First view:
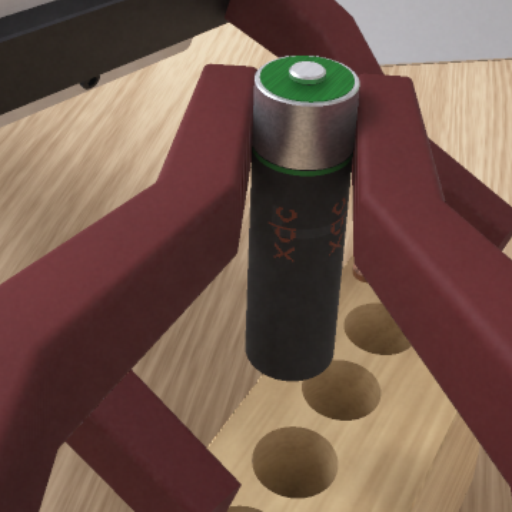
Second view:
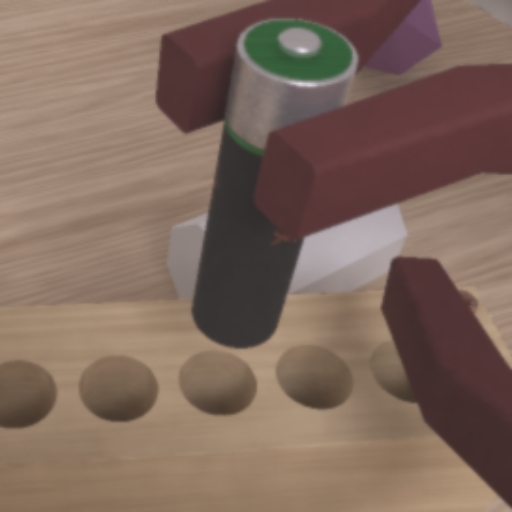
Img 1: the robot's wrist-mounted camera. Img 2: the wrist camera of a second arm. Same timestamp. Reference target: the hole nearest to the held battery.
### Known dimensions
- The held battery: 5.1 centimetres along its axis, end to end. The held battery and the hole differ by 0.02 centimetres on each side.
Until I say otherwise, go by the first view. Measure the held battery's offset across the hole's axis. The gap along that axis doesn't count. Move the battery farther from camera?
No
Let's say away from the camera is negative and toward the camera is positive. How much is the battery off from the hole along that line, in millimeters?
-2.1 mm
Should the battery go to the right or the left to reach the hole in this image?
The right
